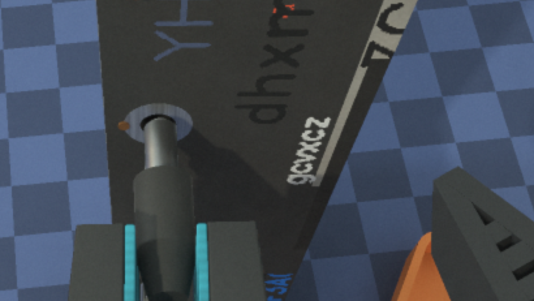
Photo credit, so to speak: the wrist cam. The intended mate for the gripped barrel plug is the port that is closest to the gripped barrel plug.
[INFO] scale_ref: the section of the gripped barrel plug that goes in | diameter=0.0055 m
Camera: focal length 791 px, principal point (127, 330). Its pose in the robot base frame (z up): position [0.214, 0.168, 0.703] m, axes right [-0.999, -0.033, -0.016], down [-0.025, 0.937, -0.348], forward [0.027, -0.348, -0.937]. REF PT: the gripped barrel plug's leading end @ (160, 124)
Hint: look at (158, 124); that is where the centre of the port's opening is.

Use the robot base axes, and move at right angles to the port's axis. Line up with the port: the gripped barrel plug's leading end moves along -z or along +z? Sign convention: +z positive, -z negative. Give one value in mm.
-3

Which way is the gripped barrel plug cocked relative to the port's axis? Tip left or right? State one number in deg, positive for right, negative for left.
-2

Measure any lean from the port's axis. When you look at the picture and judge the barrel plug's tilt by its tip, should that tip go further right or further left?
The tip should go further right.

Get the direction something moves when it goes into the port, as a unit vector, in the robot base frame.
[0.03, -1.00, 0.00]

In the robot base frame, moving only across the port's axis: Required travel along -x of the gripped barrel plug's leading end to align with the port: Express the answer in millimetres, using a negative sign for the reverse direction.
0

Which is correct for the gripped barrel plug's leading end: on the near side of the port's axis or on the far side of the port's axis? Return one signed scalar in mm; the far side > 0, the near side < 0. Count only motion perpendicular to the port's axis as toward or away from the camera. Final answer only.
-3

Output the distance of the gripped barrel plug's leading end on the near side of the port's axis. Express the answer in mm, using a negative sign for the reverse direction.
3

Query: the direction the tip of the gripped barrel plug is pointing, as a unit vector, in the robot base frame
[0.06, -1.00, 0.00]
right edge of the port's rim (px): (176, 124)
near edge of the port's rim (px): (158, 113)
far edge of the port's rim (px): (158, 135)
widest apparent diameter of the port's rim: 36 px
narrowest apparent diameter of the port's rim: 21 px
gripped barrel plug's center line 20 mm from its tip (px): (165, 230)
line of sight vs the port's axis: 55°
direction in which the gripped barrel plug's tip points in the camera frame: [-0.03, -0.94, 0.35]
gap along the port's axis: 2 mm
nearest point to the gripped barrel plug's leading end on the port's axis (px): (158, 134)
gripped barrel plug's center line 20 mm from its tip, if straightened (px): (161, 230)
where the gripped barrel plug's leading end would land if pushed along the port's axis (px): (159, 114)
